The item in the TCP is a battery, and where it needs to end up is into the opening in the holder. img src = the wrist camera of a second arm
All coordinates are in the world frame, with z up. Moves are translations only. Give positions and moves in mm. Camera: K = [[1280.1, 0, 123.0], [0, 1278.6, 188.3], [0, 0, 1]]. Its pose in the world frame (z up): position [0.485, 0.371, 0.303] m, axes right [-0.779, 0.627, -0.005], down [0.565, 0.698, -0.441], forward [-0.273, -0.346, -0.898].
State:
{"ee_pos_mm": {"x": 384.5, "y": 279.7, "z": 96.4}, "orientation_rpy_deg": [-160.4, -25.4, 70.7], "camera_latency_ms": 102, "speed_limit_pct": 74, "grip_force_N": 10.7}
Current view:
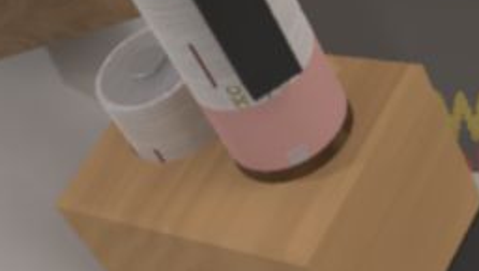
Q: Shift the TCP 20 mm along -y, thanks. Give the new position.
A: {"x": 384.5, "y": 259.7, "z": 96.4}

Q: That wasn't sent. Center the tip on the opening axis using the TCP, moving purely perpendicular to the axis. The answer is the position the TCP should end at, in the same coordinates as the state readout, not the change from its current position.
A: {"x": 383.1, "y": 276.4, "z": 94.8}

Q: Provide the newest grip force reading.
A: 10.7 N
